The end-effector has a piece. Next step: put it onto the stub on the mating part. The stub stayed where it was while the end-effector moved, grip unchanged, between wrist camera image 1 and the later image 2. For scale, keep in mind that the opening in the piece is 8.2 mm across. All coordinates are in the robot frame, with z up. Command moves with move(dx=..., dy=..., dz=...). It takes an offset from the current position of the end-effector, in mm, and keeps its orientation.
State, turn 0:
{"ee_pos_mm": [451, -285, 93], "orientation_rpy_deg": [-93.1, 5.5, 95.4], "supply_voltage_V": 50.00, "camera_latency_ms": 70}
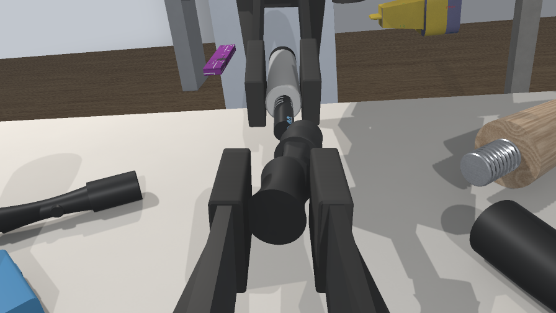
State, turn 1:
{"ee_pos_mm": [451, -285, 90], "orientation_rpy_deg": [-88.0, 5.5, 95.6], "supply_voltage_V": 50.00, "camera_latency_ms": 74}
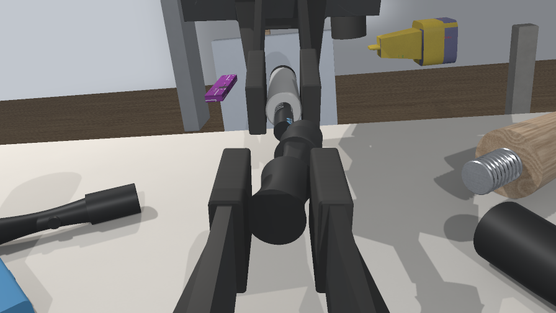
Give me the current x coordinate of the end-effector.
451 mm
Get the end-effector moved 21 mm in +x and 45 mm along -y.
move(dx=21, dy=-45, dz=0)
